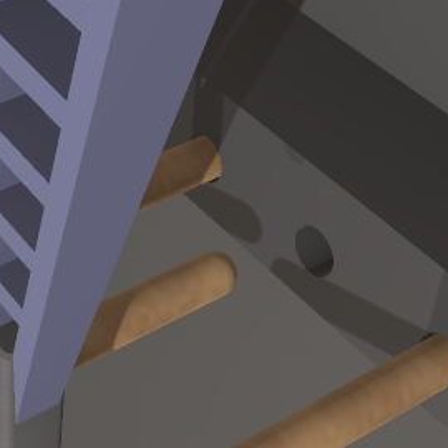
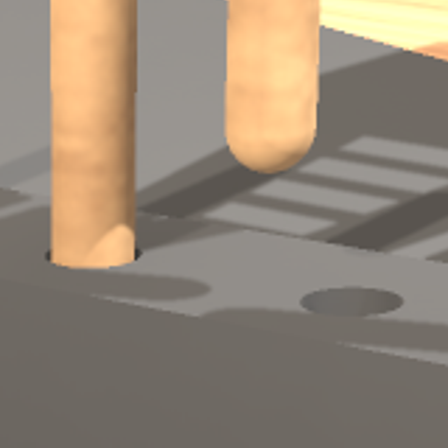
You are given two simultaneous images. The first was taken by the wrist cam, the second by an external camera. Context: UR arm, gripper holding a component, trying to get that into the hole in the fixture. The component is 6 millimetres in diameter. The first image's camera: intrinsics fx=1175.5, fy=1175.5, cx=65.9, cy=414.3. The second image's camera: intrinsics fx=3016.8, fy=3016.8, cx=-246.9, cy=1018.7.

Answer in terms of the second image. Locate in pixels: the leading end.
x=269, y=170

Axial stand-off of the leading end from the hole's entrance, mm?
9 mm

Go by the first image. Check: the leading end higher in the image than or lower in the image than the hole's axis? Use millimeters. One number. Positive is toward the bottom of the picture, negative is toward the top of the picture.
-3

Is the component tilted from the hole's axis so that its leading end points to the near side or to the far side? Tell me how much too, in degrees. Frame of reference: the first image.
0 deg

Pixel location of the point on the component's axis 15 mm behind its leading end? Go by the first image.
x=135, y=312

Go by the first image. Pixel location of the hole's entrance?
x=313, y=251

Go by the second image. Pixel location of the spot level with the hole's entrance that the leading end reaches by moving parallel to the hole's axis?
x=265, y=297

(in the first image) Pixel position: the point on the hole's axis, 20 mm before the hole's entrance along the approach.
x=187, y=313

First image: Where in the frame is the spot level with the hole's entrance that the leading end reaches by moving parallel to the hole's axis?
x=282, y=240

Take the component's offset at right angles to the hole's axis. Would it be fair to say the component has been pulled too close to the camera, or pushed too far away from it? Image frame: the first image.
pushed

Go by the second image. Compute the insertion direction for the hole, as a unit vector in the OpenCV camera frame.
[0.05, 0.87, 0.48]

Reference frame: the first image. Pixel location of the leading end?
x=231, y=266

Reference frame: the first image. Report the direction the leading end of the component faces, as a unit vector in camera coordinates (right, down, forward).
[0.83, -0.43, 0.36]

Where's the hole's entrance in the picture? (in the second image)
x=351, y=301

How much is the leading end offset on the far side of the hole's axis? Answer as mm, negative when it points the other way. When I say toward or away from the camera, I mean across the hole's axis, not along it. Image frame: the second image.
1

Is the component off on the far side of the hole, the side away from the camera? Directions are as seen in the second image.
Yes
